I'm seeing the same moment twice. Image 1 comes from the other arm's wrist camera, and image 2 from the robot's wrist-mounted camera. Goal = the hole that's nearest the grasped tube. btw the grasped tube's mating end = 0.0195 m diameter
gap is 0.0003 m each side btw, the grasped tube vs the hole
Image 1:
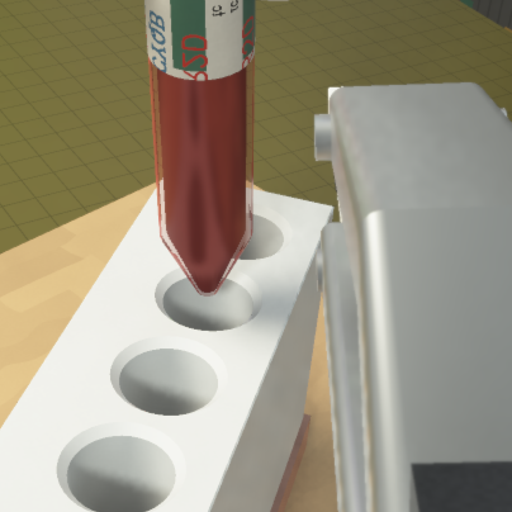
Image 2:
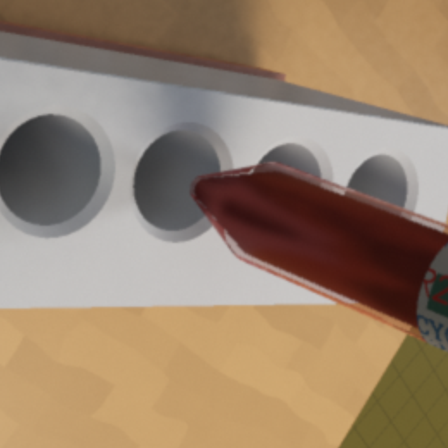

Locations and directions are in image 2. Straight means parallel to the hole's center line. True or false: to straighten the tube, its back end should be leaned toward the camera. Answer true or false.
true
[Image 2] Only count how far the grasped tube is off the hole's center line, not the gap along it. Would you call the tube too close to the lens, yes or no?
No
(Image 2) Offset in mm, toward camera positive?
-1.4 mm
